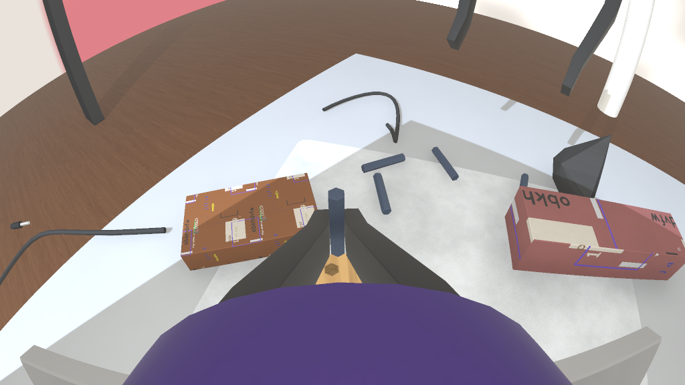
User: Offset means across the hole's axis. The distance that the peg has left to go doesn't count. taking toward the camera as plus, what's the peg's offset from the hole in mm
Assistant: -2 mm

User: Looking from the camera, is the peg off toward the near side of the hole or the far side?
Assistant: Far side

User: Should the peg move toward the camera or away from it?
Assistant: toward

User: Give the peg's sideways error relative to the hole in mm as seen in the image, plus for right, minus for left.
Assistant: +4 mm
